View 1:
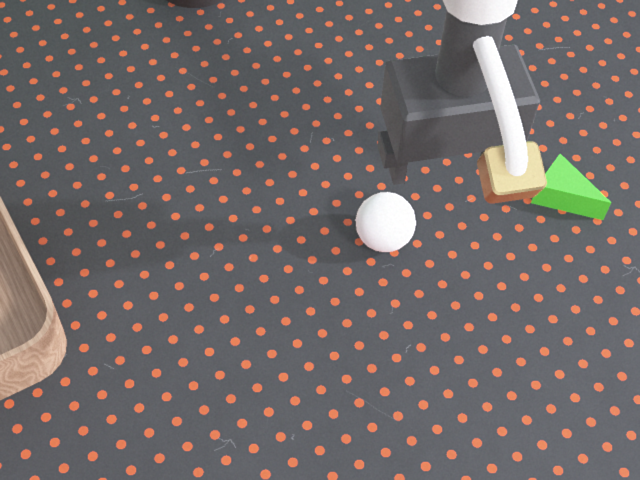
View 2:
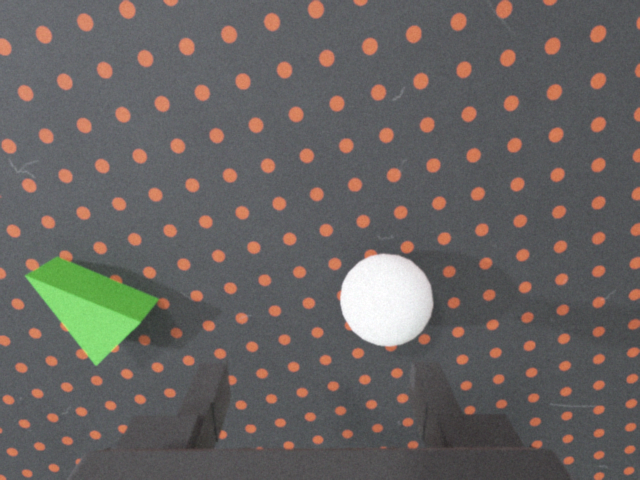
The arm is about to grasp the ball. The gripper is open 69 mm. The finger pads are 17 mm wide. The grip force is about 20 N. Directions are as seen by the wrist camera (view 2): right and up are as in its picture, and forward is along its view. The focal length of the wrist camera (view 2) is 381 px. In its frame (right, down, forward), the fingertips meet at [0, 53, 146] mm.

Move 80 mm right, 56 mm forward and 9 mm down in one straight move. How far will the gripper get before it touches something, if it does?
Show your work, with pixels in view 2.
Path of the gripper's tip: [319, 378] to [470, 356]
Height above the table: 107 mm to 58 mm
Nothing is in the way.
Answer: All the way

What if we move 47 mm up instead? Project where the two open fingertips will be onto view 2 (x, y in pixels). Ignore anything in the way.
[229, 256] and [409, 256]

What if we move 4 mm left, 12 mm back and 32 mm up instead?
[209, 299] and [405, 298]

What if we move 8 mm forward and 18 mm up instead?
[234, 327] and [405, 327]

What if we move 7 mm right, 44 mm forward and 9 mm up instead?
[265, 328] and [403, 328]

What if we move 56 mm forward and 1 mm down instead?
[254, 343] and [384, 342]

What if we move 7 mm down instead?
[229, 396] and [409, 395]

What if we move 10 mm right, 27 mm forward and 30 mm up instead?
[266, 291] and [418, 290]
